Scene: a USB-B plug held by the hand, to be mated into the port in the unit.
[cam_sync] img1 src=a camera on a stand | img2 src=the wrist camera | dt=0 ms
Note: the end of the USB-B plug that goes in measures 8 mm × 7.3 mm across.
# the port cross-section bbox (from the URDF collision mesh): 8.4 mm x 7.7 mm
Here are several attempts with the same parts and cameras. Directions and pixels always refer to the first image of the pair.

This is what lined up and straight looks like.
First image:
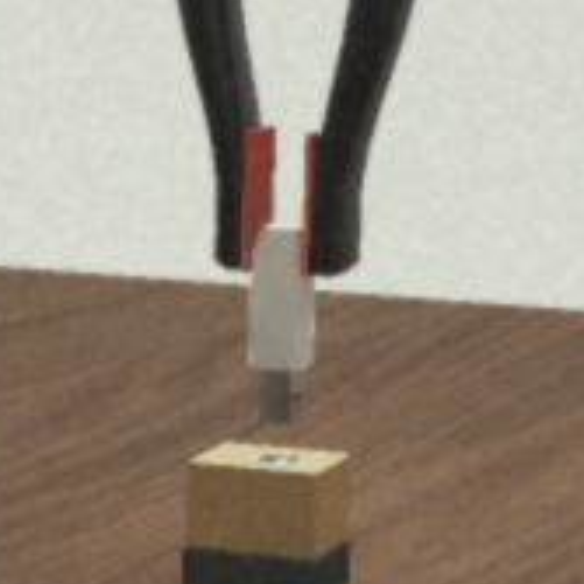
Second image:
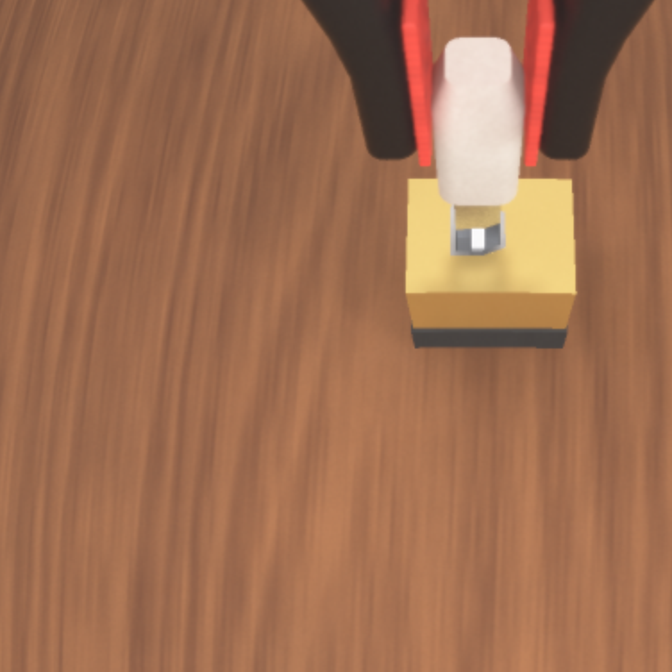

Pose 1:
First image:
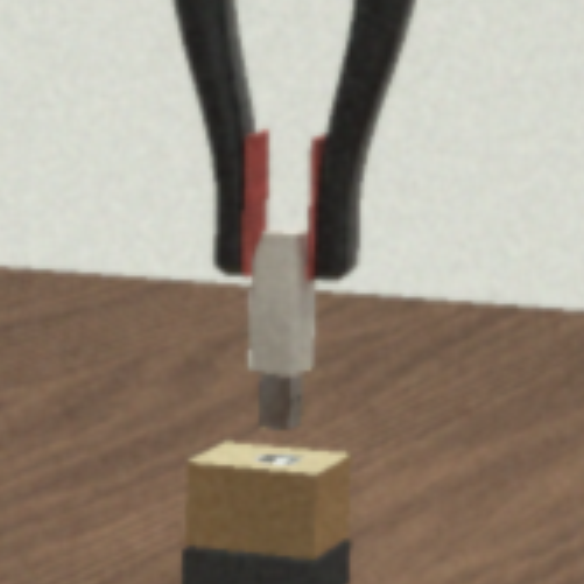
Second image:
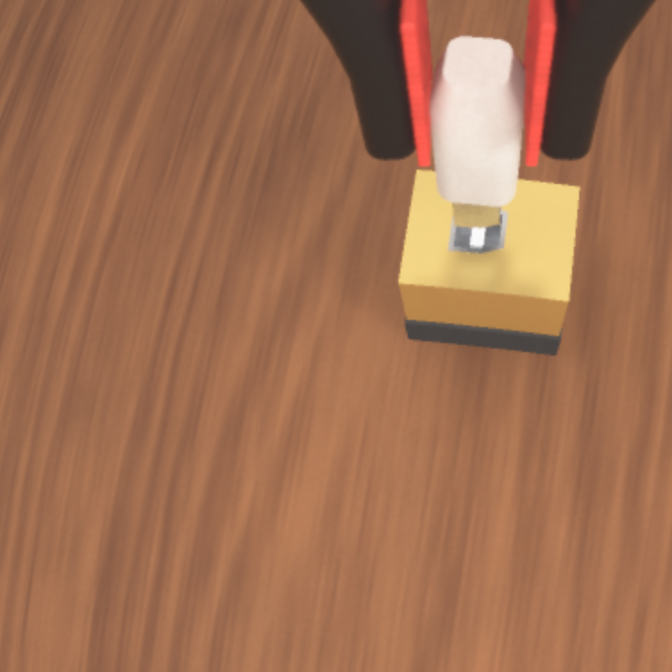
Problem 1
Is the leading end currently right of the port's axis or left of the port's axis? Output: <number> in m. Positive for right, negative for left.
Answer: 0.000
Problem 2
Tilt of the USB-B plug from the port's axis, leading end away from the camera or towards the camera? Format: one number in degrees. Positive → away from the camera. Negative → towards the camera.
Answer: -0.3
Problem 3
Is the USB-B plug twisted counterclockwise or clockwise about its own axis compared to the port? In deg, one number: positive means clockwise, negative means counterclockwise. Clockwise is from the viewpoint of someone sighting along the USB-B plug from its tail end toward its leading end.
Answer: 0.0

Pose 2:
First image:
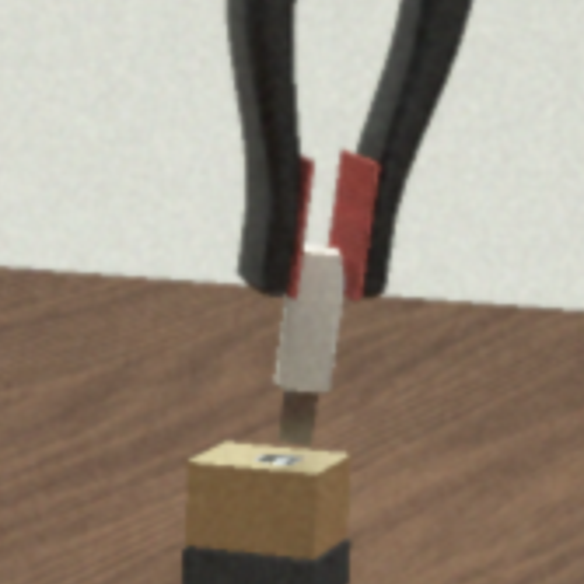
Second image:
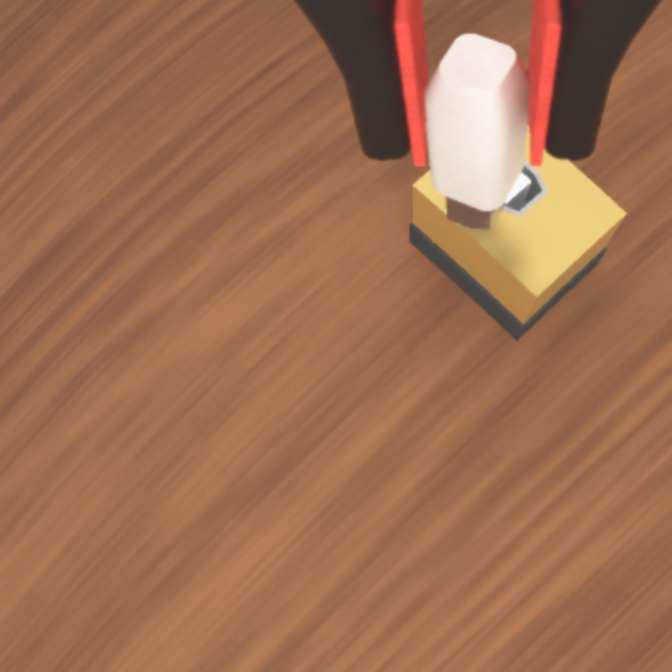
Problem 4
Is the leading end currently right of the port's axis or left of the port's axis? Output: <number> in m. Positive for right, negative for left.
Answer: 0.003
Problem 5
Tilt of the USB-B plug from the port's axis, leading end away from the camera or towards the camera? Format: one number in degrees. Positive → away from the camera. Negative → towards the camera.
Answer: 3.0
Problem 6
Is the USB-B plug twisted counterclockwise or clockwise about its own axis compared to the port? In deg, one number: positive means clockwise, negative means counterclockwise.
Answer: -18.2

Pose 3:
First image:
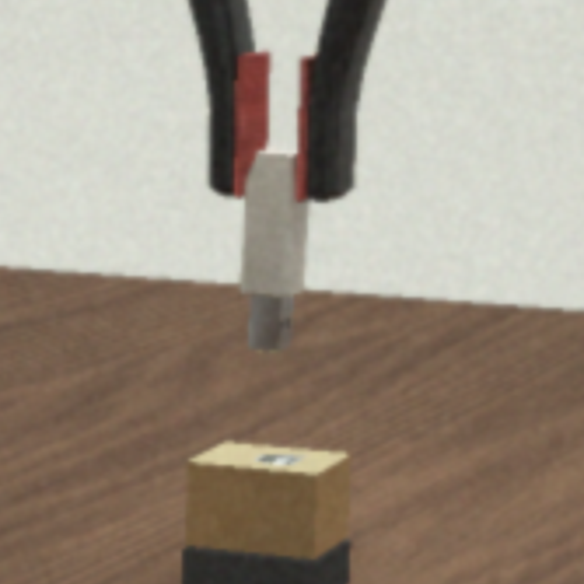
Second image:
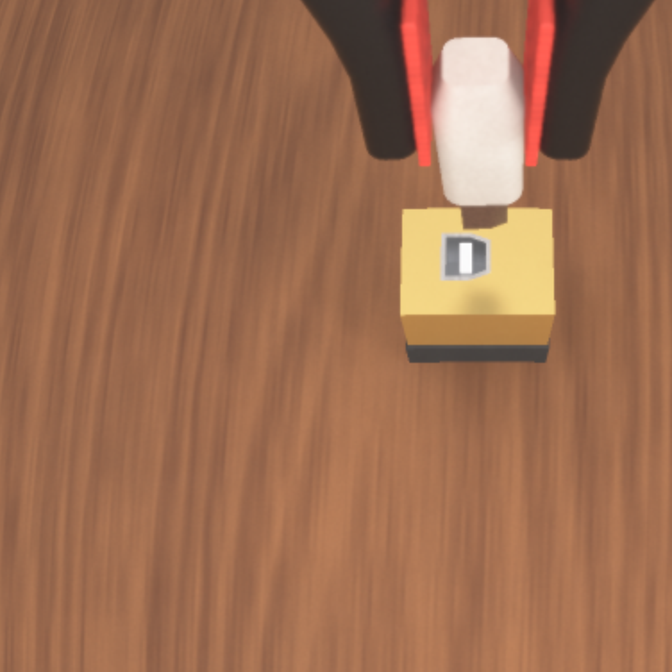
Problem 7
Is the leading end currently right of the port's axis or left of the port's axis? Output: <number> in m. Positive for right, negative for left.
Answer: -0.003
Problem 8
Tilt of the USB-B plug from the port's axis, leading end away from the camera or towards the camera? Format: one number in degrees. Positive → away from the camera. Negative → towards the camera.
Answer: 0.7
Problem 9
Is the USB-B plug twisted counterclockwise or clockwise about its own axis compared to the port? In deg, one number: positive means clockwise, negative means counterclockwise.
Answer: 0.1
